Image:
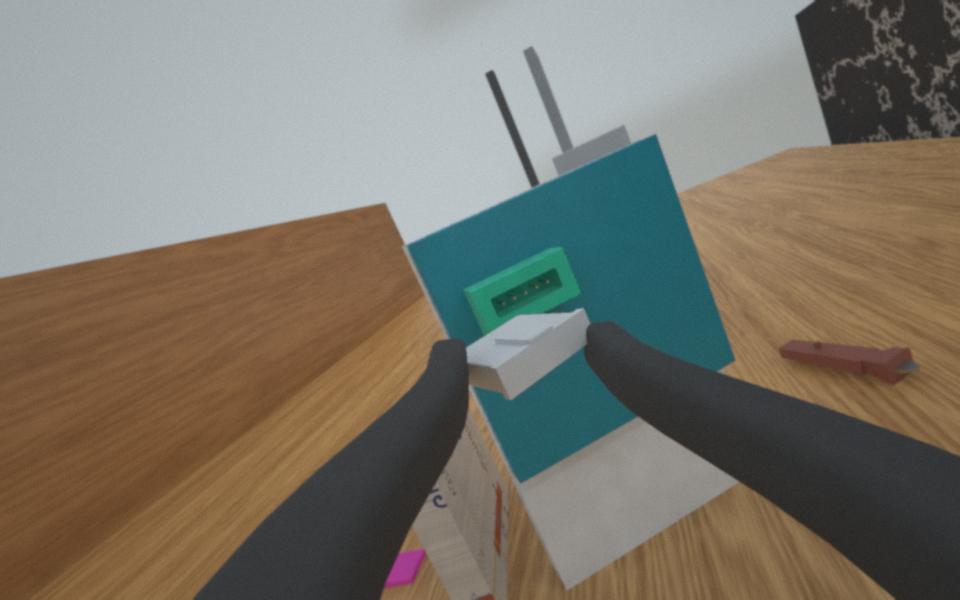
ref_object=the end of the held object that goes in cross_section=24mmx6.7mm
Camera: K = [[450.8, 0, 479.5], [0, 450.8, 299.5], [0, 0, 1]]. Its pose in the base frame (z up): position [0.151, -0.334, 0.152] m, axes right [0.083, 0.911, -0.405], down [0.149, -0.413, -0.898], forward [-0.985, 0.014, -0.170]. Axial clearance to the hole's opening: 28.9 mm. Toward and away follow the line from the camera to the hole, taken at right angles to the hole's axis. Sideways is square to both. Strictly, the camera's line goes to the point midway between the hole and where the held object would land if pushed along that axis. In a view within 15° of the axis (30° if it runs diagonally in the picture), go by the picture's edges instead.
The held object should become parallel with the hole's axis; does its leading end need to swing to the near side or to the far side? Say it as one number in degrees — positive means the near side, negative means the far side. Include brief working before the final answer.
If it were straight, the held object would be seen about 18° from end-on
It's seen about 30° from end-on
Its rear end leans 30 - 18 = 12° to the far side, so its leading end points to the near side
So: -12

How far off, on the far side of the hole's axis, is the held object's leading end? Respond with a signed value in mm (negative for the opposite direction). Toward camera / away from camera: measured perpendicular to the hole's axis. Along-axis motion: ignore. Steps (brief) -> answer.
Leading end at (489,347), hole at (527,292)
Gap along the axis ≈ 28.9 mm
Pushed straight in, it lands at (467,330)
Its miss has a component of 40.9 px to the near side
Scale that way ≈ 2.97 px/mm
Offset = 40.9 / 2.97 = 13.8 mm
So: -13.8

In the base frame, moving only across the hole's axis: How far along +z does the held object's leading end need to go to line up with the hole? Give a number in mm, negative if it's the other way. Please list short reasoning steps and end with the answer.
Move toward the bottom of the picture ≈ -18.7 mm, along [0.12, -0.73, -0.67]
Move to the far side ≈ 13.8 mm, along [-0.11, 0.67, -0.74]
z: -18.7 × -0.67 + 13.8 × -0.74 = 2.3 mm
So: +2.3

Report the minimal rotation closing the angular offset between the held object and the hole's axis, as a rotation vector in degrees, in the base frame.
[0, 0, -17]

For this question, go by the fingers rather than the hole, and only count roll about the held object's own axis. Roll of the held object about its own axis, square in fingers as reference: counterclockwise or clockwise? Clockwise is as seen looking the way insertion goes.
counterclockwise

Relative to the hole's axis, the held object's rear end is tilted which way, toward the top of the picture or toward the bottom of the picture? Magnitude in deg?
up, 13°

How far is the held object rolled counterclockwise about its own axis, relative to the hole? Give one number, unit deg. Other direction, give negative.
+1

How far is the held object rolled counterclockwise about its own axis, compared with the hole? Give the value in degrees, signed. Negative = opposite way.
+1
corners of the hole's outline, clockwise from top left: (489,299), (555,267), (563,286), (498,319)
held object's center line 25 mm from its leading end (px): (549,351)
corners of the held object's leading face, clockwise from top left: (446,359), (518,314), (528,336), (458,383)
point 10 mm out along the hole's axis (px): (538,295)
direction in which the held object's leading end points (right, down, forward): [-0.48, 0.06, 0.88]
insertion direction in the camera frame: [-0.22, -0.08, 0.97]
